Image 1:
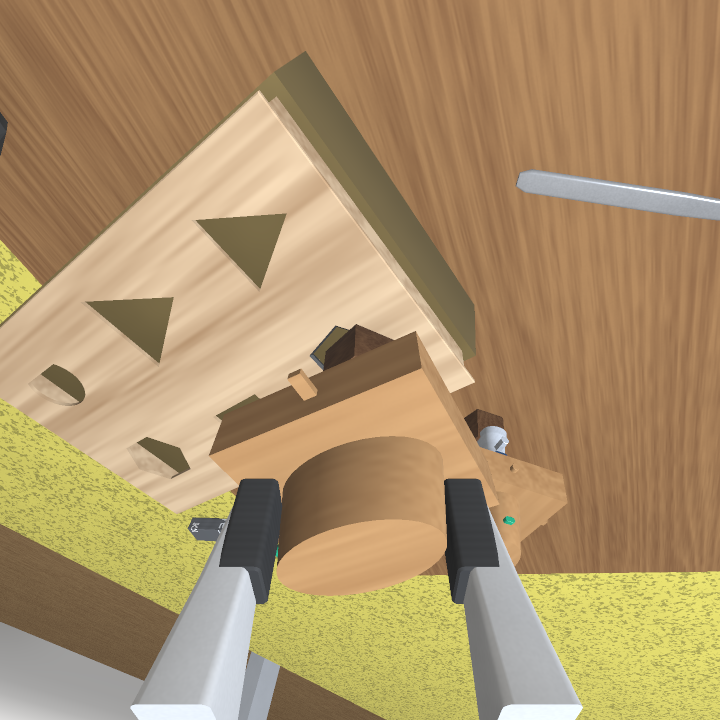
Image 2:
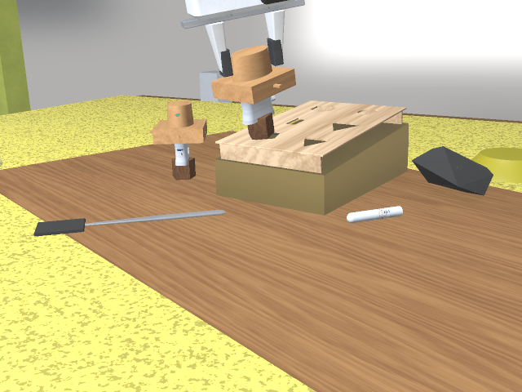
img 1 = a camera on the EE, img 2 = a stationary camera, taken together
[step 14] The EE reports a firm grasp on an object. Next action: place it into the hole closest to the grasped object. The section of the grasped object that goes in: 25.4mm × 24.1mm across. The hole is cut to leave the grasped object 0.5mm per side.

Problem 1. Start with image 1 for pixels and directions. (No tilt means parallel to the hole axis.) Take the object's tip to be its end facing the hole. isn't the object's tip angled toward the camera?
no
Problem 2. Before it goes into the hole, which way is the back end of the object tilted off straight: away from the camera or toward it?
The back end is tilted 3.9° toward the camera.
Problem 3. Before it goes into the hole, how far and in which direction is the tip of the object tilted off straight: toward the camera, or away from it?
3.9° away from the camera
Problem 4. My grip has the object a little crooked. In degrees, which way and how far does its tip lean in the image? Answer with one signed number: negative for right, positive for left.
3.8°
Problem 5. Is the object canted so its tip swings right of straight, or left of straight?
Left
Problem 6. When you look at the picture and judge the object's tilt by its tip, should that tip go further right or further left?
The tip should go further right.
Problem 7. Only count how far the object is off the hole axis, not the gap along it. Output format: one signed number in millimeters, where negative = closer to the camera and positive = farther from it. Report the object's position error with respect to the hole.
-4.8
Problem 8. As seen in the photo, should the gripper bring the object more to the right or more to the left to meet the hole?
It should bring it more to the left.
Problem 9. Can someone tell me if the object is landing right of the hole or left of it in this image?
It's landing right of it.
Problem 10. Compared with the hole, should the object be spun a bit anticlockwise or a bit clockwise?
anticlockwise
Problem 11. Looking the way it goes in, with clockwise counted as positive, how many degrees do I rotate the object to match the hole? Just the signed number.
-7.8
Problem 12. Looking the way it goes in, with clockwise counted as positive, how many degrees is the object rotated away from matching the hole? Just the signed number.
+7.8
